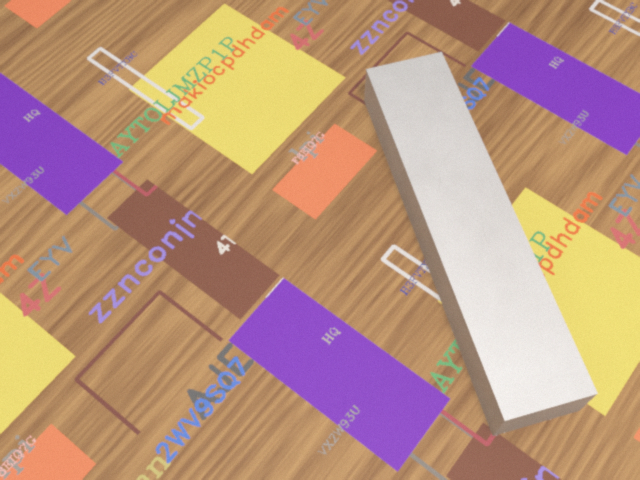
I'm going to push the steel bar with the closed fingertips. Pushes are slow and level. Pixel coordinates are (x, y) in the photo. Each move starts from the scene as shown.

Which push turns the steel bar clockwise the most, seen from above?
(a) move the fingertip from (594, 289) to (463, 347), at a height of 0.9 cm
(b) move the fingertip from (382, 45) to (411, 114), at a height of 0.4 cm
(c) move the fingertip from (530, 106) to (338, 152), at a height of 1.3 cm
(a)
